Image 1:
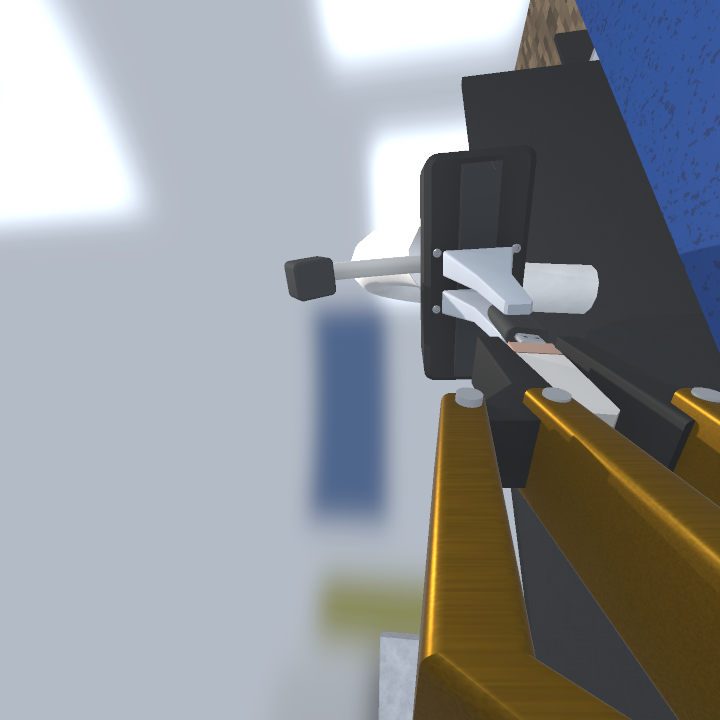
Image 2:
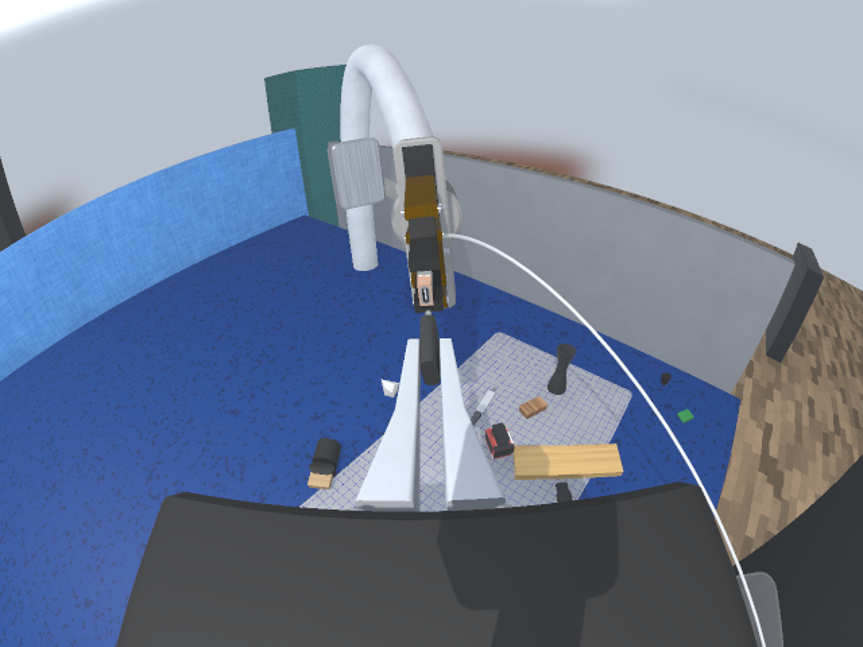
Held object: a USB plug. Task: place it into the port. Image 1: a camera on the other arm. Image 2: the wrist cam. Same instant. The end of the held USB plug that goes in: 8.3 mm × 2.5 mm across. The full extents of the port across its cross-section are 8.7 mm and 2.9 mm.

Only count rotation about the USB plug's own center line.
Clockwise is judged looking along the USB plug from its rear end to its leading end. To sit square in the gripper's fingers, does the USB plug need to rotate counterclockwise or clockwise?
clockwise

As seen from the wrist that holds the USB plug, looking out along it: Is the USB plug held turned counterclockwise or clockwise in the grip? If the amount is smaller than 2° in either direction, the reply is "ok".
counterclockwise

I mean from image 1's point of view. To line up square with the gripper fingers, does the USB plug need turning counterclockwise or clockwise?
counterclockwise
